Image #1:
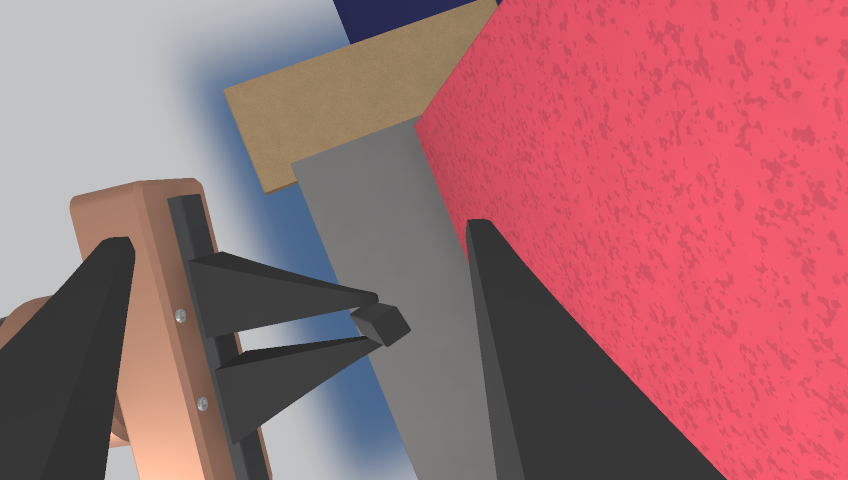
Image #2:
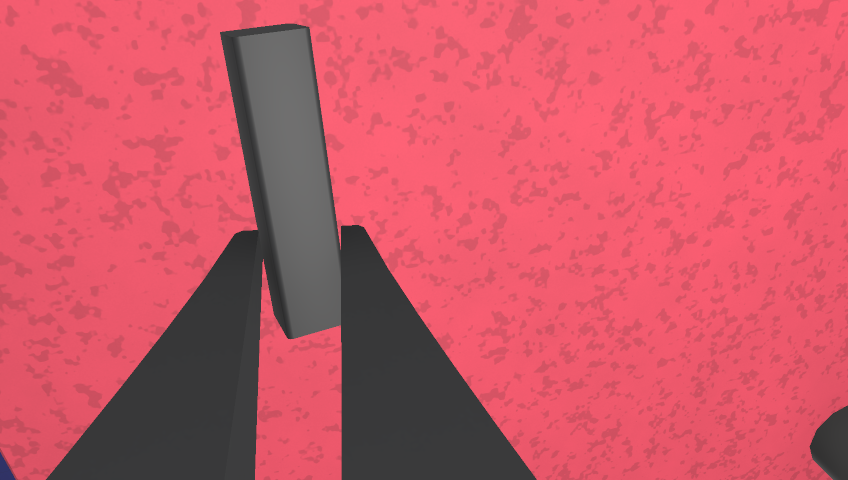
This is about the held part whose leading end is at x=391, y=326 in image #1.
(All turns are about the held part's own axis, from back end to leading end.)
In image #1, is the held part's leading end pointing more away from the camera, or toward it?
toward
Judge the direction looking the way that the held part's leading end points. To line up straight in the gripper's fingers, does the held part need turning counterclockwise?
yes
